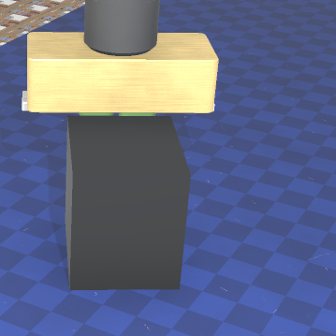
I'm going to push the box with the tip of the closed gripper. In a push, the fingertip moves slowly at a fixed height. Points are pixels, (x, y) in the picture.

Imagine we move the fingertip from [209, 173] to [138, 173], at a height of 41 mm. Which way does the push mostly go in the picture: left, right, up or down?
left

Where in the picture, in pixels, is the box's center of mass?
[121, 200]

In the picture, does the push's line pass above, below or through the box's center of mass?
Above it

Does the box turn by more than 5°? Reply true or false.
true
